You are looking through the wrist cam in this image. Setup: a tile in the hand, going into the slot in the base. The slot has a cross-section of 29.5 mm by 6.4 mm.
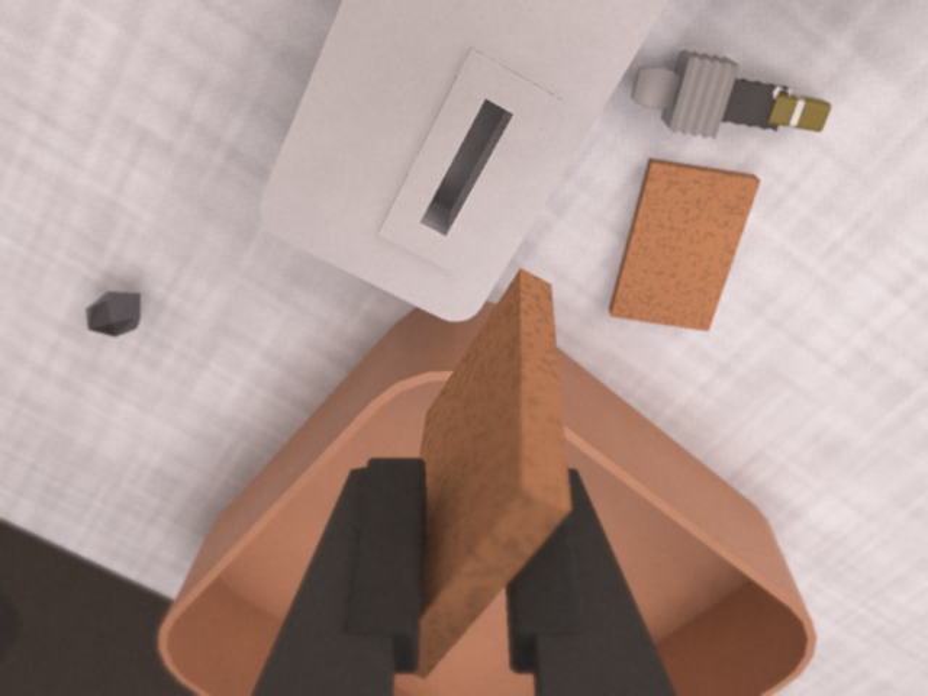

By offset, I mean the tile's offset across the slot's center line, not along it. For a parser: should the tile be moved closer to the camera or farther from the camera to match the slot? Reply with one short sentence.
It should be moved closer to the camera.
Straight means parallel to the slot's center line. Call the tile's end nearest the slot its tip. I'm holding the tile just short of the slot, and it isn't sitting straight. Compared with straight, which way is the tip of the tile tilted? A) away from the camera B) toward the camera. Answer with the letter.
B
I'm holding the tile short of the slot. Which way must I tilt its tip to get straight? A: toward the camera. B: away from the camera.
B
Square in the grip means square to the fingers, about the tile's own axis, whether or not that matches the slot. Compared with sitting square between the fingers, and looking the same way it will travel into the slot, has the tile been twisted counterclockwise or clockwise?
clockwise
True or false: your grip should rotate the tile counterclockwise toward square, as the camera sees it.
True
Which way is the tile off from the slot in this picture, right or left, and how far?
Right, 6.7 mm
